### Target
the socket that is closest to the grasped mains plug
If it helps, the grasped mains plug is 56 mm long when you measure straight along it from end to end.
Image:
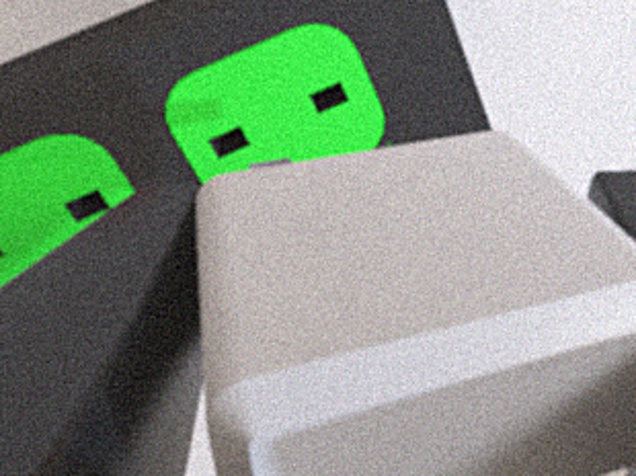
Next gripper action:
Swing the grasped mains plug's tail end 4° left and 3° toward the camera, pivoting on its leading end. Roll it 19° counterclockwise, as seen from its tail end. Shift the grasped mains plug 8.9 mm left and 3.4 mm away from the camera. Then slide it straight in.
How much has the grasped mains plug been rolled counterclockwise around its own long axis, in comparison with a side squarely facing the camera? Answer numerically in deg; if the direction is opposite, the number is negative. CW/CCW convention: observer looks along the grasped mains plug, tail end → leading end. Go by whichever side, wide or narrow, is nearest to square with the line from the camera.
-19
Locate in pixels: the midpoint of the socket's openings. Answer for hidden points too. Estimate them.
(279, 120)
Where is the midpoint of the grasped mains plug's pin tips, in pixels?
(340, 159)
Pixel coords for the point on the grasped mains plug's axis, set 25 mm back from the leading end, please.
(382, 246)
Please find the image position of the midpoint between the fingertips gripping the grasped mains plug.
(400, 220)
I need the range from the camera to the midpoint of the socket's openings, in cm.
13.5 cm
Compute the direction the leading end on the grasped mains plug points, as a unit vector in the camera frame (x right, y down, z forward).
[-0.32, -0.38, 0.87]
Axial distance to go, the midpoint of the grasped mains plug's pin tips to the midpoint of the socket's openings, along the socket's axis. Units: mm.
31.9 mm
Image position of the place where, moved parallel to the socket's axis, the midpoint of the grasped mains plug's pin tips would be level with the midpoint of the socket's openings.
(319, 95)
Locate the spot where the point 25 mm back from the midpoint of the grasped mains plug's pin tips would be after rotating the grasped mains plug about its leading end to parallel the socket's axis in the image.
(367, 240)
